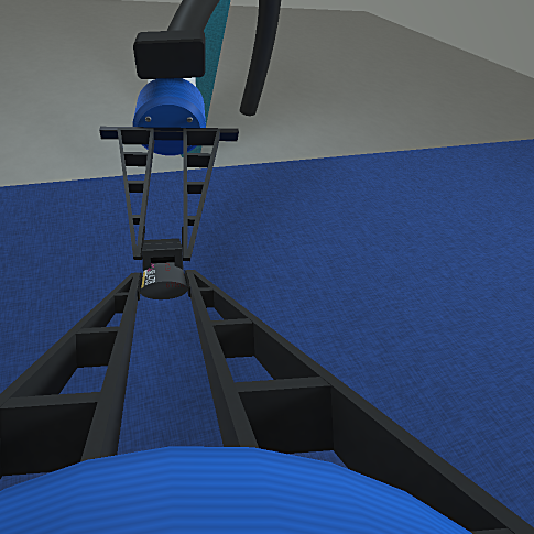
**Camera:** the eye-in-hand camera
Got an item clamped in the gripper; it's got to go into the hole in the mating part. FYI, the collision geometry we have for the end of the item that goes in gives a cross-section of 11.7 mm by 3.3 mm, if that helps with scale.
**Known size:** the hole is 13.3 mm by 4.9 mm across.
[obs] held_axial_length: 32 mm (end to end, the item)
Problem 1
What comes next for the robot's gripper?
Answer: It's lined up and straight, so push it straight in.

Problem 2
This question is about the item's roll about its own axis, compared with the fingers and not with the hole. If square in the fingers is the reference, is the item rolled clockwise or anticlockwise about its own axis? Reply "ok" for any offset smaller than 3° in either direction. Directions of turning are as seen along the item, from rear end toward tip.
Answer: ok

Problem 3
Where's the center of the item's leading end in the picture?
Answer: [162, 266]

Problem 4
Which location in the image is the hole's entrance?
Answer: [162, 261]

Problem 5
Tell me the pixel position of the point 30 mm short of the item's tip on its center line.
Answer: [163, 288]

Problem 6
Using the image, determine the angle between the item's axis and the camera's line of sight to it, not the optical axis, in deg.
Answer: 17°

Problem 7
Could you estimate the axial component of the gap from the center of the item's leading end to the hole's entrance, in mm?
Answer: 8.0 mm

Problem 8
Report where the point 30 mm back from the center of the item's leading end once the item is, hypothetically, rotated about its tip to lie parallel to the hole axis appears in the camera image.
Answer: [163, 288]

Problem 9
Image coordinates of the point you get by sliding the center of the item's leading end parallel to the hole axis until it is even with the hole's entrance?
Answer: [162, 261]

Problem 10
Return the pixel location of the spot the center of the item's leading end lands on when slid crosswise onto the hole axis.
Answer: [162, 266]
